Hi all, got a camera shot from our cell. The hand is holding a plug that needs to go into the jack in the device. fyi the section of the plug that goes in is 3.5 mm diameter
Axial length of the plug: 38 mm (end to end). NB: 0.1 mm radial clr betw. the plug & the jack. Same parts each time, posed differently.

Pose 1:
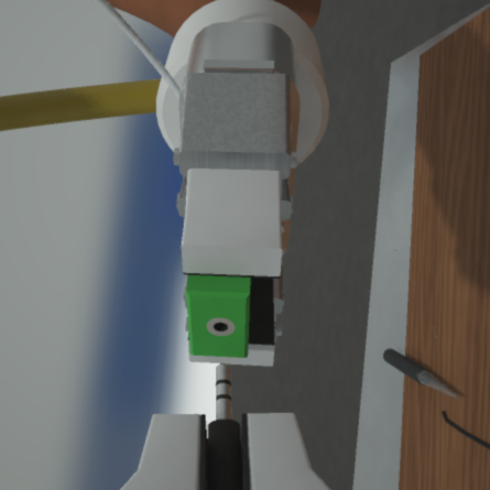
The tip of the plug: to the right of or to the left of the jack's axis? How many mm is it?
1.2 mm right
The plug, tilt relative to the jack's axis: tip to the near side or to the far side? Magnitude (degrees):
5.2° to the near side
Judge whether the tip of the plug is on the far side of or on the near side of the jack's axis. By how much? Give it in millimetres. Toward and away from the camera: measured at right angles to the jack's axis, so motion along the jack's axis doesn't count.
0.2 mm to the near side
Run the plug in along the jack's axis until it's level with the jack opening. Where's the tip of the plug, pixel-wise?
[225, 326]
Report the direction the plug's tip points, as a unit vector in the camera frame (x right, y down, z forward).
[0.00, -0.67, 0.74]
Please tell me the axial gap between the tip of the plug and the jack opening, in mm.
11.2

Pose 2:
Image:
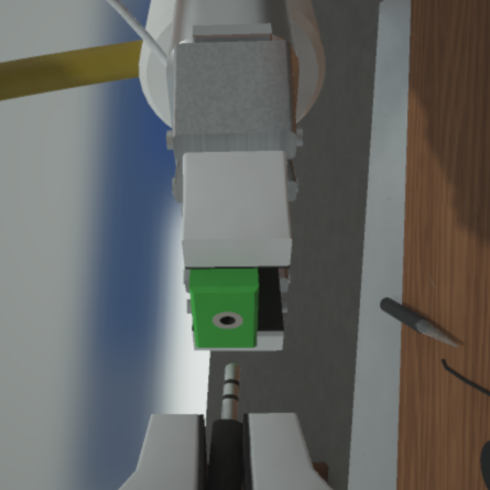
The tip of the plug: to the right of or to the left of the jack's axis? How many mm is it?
1.1 mm right
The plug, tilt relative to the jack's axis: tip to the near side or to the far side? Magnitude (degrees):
0.0°
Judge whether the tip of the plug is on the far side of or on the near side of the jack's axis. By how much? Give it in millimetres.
7.9 mm to the far side
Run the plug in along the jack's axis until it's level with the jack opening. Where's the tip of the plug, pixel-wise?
[232, 338]
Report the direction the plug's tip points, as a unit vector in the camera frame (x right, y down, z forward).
[0.10, -0.67, 0.73]
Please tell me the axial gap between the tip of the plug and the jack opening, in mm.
7.1

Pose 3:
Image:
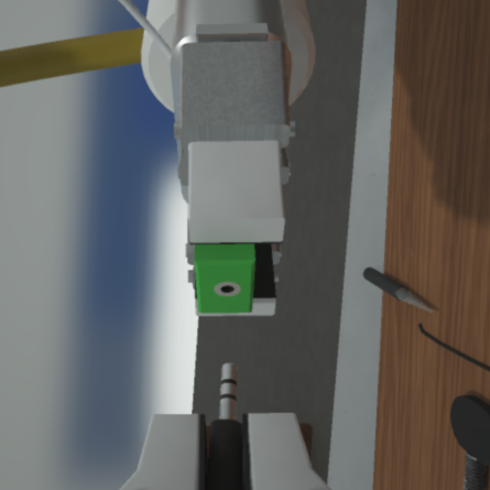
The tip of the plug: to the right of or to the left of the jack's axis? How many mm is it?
0.1 mm right
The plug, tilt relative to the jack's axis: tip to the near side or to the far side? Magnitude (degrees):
2.5° to the far side
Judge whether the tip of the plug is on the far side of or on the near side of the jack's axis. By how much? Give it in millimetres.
3.4 mm to the near side
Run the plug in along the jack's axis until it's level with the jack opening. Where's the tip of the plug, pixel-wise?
[227, 282]
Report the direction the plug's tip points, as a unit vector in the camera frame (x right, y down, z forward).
[0.07, -0.68, 0.73]
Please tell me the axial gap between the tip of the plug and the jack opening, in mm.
22.7

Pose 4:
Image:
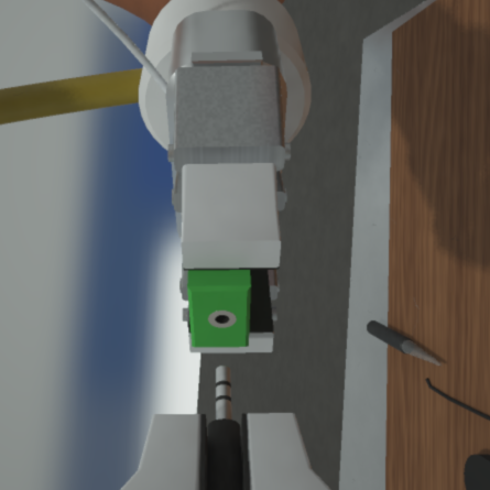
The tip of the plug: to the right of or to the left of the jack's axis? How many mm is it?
0.0 mm
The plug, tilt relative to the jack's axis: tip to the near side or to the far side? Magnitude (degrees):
0.2° to the near side
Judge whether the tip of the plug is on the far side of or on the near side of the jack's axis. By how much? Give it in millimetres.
0.0 mm
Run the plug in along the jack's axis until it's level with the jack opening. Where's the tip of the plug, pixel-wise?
[222, 319]
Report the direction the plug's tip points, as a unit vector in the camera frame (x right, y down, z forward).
[0.01, -0.63, 0.78]
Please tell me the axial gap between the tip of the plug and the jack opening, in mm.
13.8

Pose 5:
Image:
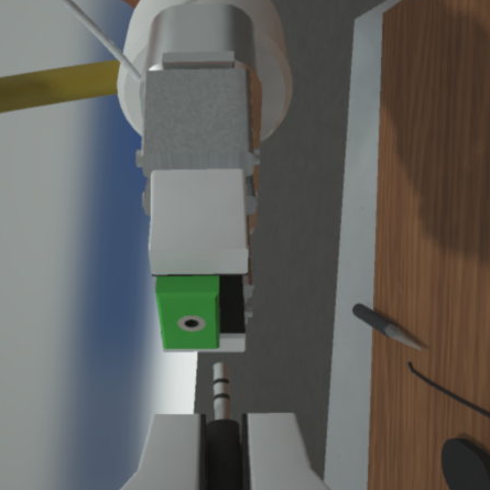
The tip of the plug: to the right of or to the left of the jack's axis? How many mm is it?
7.2 mm right
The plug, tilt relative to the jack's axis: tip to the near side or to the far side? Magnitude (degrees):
2.4° to the near side
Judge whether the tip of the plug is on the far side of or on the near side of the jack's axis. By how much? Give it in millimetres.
4.0 mm to the near side
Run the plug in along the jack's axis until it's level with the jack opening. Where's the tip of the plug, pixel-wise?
[220, 314]
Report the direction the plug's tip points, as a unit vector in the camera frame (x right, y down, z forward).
[-0.02, -0.70, 0.71]
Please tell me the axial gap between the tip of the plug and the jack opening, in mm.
13.4

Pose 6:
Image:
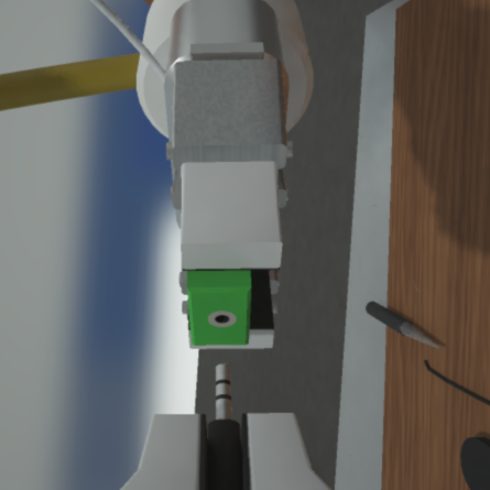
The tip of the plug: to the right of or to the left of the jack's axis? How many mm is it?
0.0 mm
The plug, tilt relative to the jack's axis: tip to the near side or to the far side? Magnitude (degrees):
0.0°
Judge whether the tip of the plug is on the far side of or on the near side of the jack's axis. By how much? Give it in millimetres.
0.0 mm
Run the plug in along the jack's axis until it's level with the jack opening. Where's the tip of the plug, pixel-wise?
[222, 319]
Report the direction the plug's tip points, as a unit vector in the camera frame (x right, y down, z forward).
[0.00, -0.67, 0.74]
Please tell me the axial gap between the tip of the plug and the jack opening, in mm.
12.7

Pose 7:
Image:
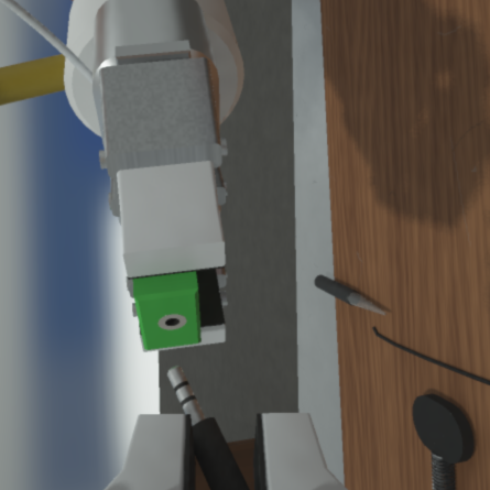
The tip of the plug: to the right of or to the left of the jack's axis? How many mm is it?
0.8 mm left
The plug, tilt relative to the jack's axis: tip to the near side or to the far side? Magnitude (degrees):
5.0° to the near side
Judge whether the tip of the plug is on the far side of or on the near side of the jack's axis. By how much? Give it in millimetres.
2.9 mm to the near side
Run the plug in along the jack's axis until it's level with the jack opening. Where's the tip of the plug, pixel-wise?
[168, 316]
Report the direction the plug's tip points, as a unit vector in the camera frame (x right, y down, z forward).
[-0.45, -0.67, 0.58]
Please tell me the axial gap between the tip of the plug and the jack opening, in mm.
13.9

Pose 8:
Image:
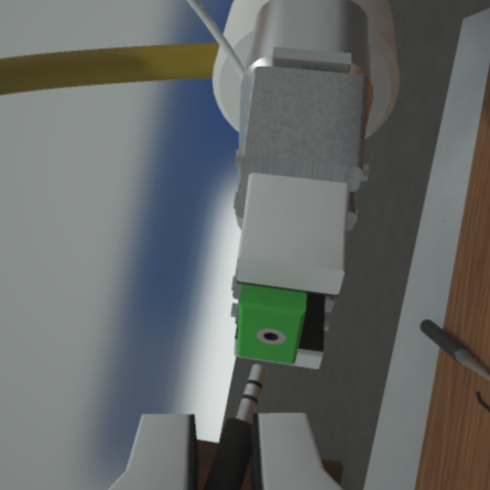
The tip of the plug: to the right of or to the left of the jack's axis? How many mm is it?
1.7 mm left
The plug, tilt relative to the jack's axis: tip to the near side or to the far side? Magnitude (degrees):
2.4° to the near side
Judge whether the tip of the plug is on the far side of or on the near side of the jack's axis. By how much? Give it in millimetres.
1.4 mm to the near side
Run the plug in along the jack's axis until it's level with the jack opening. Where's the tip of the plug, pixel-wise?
[264, 332]
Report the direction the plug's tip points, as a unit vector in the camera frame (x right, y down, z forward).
[0.34, -0.69, 0.64]
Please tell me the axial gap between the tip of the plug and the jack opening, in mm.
8.9
